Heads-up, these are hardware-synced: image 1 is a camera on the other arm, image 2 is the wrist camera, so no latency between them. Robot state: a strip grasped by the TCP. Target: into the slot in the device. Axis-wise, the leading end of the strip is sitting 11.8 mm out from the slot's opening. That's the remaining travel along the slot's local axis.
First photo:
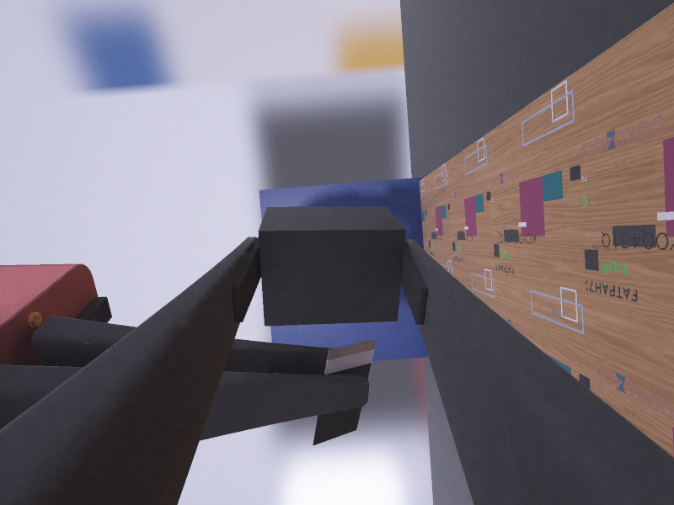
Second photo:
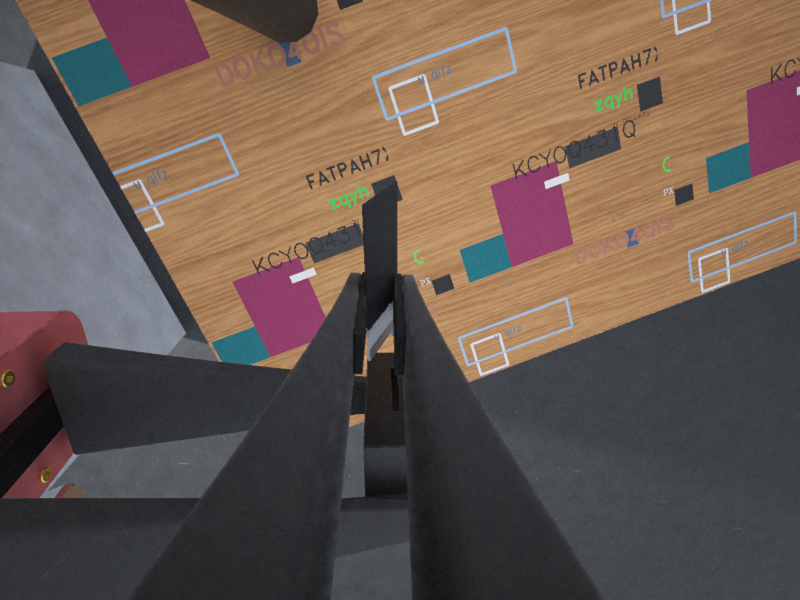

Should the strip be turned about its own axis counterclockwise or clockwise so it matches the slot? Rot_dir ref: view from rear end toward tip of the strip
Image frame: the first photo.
Counterclockwise
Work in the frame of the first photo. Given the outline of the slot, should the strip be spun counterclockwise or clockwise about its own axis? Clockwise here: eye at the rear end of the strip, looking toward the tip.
Counterclockwise
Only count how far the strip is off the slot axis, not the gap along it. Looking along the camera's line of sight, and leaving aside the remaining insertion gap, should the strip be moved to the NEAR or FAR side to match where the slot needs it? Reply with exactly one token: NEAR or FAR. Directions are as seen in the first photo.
FAR
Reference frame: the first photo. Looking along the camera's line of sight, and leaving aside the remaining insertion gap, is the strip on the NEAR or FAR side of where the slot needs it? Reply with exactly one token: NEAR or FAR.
NEAR
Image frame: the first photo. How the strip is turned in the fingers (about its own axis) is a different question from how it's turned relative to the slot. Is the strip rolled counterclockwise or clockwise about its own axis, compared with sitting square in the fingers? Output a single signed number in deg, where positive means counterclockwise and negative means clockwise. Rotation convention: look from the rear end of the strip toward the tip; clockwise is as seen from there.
-23
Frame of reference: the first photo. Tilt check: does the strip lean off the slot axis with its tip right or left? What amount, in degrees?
Right, 7°
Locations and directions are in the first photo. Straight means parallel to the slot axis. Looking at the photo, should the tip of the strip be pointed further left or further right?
It should be pointed further left.
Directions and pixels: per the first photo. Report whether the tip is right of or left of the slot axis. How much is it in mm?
Right, 6.4 mm
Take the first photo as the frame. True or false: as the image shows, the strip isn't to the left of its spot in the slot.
True
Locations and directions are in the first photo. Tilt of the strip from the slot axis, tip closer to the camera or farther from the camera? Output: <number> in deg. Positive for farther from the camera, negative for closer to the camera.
1
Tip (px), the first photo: (353,344)
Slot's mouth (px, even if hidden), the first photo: (336,311)
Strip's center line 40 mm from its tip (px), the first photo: (336,430)
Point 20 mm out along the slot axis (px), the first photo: (335,359)
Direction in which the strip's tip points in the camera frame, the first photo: [0.15, -0.93, -0.35]
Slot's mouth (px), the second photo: (394,387)
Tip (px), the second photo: (383,340)
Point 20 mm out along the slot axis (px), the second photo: (394,324)
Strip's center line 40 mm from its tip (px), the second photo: (381,205)
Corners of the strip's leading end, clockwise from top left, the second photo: (395,322), (397,322), (370,360), (367,360)
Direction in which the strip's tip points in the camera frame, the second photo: [-0.01, 0.85, 0.52]
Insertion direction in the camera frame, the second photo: [0.00, 0.91, 0.41]
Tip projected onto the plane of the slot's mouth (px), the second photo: (384,375)
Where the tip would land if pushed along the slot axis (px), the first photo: (354,315)
